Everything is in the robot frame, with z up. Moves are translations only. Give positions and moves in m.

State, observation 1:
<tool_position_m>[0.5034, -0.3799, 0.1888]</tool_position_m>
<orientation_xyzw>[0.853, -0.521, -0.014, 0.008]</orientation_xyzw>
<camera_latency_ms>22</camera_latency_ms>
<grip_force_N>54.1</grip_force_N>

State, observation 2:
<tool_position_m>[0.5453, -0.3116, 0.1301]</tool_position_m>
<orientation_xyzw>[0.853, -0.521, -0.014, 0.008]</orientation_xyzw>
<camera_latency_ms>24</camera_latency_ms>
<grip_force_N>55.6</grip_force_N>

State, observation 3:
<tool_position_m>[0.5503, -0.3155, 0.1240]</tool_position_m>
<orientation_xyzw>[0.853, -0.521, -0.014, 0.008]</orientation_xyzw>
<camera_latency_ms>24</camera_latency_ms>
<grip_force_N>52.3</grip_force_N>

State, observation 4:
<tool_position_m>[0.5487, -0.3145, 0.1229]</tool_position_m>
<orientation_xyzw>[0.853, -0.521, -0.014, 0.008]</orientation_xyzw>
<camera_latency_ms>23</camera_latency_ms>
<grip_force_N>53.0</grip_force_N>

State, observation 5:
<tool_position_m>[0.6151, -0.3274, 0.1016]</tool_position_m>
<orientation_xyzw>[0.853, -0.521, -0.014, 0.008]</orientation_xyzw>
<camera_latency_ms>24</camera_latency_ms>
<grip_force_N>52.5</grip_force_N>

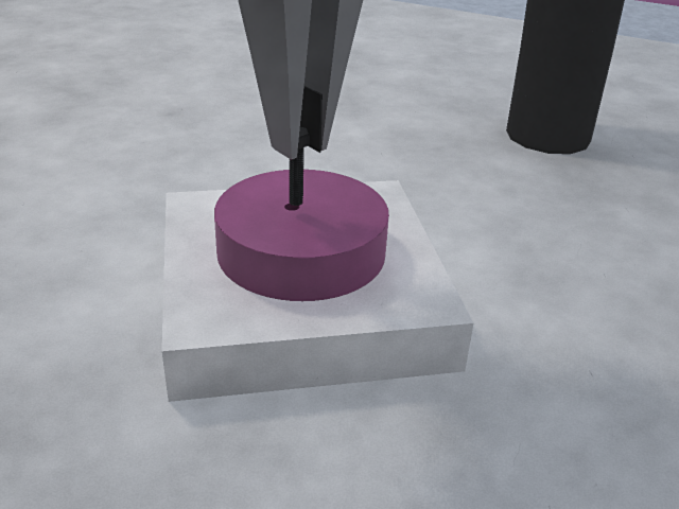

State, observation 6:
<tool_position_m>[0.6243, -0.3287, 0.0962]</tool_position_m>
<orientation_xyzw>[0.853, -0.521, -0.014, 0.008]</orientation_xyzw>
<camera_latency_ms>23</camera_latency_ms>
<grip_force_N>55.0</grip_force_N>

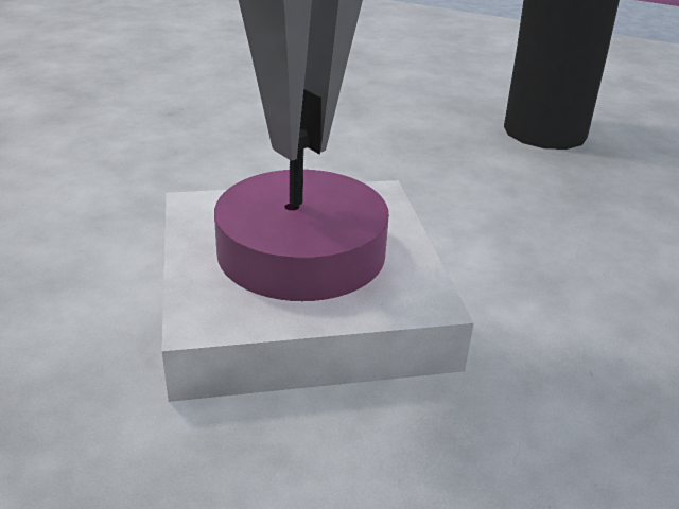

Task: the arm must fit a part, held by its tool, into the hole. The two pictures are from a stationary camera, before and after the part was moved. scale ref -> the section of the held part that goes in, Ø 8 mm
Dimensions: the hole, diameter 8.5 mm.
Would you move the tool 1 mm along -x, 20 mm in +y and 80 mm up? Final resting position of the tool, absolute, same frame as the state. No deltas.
[0.6233, -0.3087, 0.1762]
